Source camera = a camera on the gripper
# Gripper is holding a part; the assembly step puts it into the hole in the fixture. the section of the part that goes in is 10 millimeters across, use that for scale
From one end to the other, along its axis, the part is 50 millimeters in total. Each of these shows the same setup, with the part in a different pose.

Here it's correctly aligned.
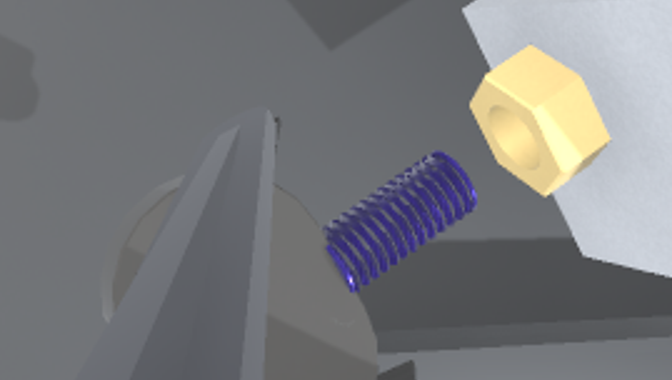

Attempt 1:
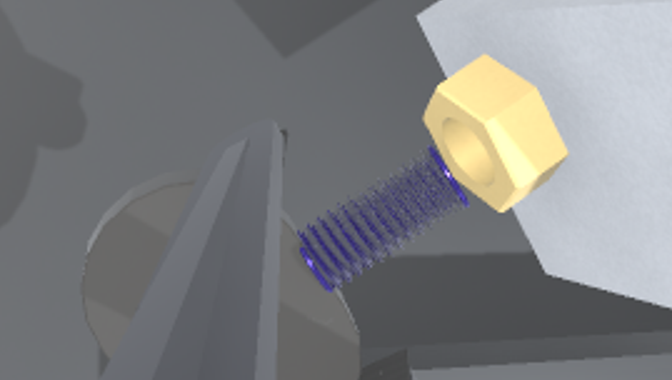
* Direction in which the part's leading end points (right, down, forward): [0.84, -0.54, -0.09]

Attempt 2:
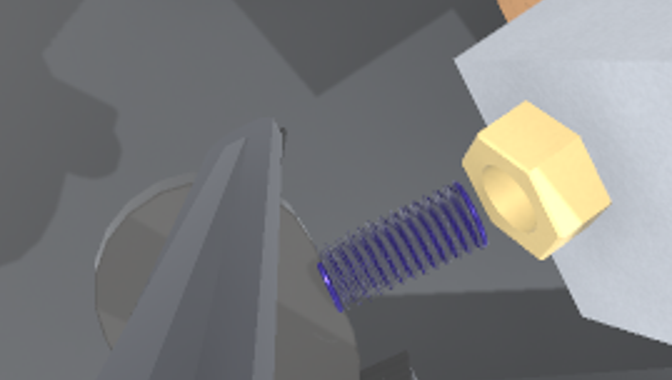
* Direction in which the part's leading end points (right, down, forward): [0.91, -0.42, 0.01]

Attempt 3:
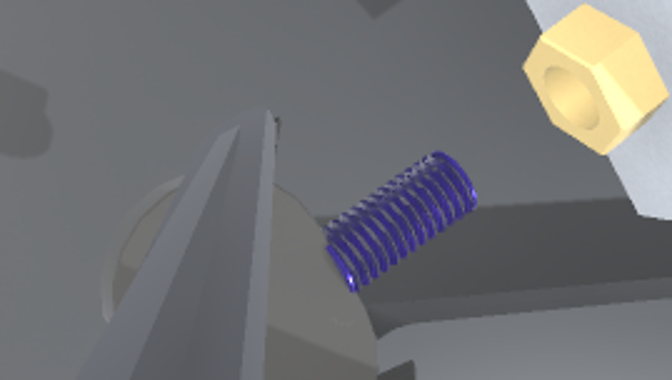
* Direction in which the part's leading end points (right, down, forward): [0.80, -0.54, 0.26]

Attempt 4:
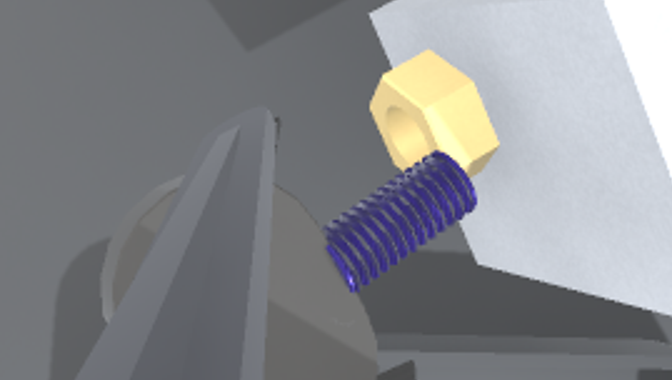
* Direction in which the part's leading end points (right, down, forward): [0.80, -0.54, 0.26]

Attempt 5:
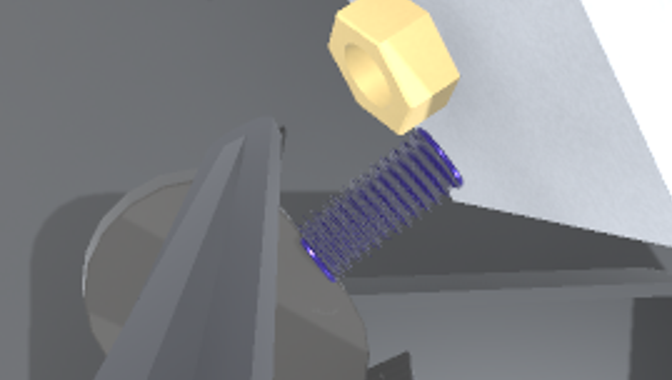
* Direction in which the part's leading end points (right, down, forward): [0.79, -0.61, -0.02]
